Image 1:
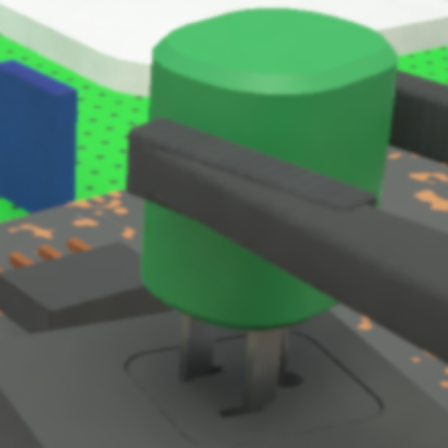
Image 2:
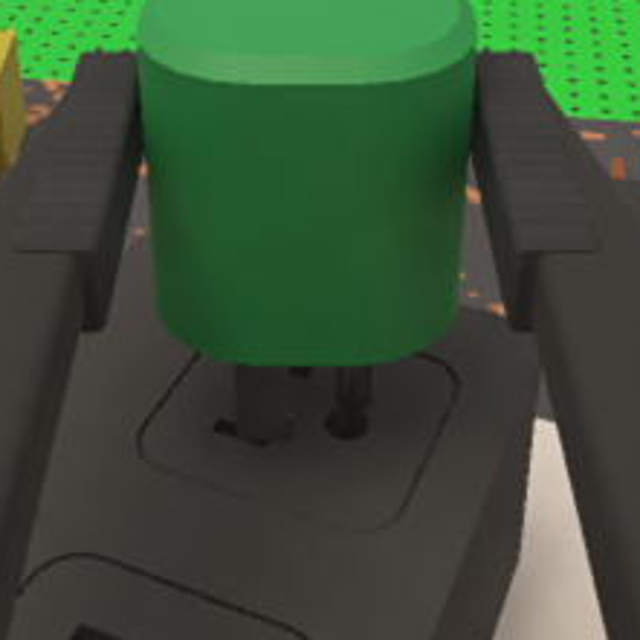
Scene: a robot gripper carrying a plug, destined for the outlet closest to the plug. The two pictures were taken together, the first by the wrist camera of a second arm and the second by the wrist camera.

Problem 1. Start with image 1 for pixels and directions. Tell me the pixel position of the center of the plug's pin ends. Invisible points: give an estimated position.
(247, 380)
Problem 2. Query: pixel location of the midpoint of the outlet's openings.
(252, 385)
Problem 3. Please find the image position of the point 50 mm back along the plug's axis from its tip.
(274, 71)
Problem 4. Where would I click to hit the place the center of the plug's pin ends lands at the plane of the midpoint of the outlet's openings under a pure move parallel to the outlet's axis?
(247, 381)
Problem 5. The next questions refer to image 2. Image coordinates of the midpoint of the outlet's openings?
(302, 409)
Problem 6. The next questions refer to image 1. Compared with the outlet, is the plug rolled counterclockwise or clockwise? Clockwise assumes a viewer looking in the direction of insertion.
counterclockwise
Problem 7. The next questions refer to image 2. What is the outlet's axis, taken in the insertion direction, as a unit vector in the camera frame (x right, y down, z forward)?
[0.00, 0.89, 0.46]
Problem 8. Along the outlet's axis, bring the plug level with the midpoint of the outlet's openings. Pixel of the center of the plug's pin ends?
(306, 401)
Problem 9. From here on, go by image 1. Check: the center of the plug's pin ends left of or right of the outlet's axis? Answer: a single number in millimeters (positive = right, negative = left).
-0.7
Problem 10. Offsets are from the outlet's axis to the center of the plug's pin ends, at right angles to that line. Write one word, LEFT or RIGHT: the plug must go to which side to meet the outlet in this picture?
RIGHT
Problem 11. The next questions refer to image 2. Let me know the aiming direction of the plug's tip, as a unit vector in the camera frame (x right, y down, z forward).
[0.00, 0.89, 0.46]
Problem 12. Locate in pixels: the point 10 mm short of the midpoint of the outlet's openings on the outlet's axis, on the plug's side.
(302, 346)
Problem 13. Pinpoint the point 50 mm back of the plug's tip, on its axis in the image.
(306, 38)
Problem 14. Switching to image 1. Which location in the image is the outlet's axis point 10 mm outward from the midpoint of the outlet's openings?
(257, 328)
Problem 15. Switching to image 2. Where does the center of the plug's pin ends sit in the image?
(306, 401)
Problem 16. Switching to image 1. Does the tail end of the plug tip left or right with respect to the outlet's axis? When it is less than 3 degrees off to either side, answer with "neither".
neither
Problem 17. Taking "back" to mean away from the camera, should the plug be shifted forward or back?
forward
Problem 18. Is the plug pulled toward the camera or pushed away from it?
pushed
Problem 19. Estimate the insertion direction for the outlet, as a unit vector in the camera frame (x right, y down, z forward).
[-0.06, 0.88, 0.48]
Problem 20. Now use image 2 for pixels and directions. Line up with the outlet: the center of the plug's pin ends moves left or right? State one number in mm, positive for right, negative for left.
-0.6
